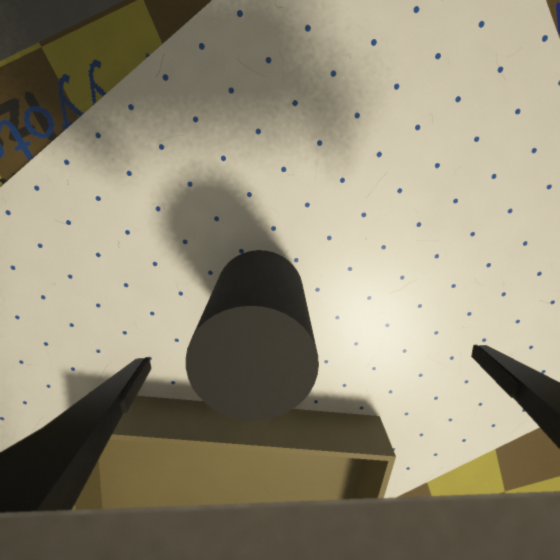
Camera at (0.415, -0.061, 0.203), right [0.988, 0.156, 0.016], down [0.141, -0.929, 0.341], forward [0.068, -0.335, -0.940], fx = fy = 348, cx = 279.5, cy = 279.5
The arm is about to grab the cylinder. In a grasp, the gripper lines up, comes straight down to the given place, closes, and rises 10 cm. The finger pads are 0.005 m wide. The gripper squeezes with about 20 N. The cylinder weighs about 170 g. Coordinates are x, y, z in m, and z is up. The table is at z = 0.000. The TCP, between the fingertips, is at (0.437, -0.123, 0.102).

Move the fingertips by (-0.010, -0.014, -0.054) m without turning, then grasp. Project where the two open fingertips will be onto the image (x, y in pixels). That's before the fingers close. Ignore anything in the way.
(167, 322) and (385, 313)

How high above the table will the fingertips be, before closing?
0.048 m

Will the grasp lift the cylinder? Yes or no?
Yes

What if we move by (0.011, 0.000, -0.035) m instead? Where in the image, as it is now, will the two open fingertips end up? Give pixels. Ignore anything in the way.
(202, 319) and (451, 310)

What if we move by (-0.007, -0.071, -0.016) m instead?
(141, 475) and (383, 466)

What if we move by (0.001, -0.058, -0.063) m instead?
(186, 387) and (378, 380)

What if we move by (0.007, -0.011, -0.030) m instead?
(190, 346) and (440, 337)
